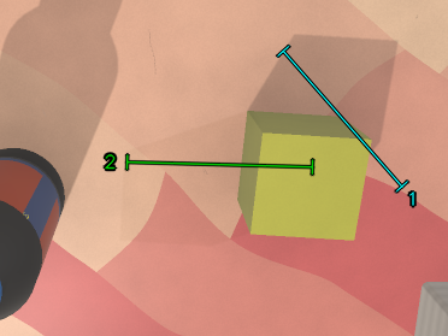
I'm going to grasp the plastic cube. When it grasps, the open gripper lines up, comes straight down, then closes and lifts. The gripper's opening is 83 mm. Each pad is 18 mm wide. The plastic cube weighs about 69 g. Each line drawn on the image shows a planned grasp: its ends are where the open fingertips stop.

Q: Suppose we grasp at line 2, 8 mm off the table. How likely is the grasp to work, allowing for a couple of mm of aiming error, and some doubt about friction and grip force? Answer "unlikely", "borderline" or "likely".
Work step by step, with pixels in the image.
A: Open fingertips: [127, 162] and [312, 167]
Way in: a finger hits the plastic cube at [330, 213].
Answer: unlikely
